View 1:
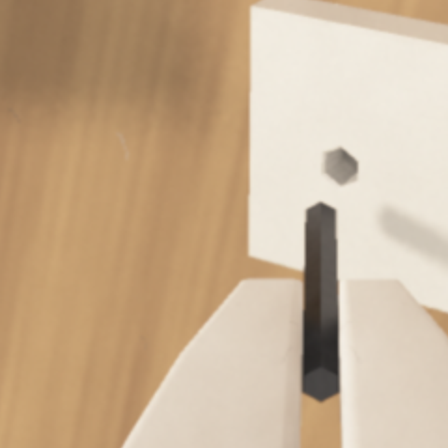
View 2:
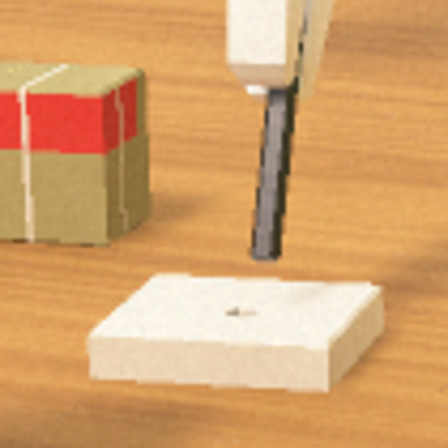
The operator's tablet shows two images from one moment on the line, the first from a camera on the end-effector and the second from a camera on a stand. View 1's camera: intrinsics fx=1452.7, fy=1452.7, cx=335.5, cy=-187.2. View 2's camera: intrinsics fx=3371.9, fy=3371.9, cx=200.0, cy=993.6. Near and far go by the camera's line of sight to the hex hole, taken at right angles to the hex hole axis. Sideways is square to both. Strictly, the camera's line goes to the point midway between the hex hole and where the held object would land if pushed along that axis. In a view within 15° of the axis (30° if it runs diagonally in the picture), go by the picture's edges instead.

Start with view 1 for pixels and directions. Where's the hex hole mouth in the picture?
(340, 168)

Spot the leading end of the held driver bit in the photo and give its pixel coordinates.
(320, 216)

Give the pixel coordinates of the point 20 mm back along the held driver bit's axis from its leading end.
(320, 317)

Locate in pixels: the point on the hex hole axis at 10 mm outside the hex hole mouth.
(298, 204)

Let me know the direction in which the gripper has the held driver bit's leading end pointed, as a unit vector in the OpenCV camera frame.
[-0.01, -0.21, 0.98]

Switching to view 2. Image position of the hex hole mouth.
(243, 311)

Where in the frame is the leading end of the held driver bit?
(264, 260)

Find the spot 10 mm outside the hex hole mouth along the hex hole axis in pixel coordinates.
(241, 234)

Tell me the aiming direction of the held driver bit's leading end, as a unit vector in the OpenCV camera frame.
[-0.11, 0.99, 0.01]

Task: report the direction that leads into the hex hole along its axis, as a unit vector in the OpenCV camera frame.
[0.03, 0.89, 0.45]

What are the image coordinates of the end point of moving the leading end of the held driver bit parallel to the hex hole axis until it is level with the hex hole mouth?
(265, 310)

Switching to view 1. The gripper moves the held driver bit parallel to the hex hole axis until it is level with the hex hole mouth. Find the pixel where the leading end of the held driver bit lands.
(347, 192)

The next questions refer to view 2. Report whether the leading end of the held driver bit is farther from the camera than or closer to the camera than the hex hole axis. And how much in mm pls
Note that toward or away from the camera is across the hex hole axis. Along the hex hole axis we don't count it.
0.2 mm farther

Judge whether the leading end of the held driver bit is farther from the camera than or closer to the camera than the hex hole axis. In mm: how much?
0.2 mm farther

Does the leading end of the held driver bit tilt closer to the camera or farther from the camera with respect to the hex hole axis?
Closer

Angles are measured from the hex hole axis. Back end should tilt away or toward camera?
toward

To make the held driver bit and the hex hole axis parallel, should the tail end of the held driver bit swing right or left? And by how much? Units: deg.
7 deg left

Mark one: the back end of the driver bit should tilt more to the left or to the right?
left
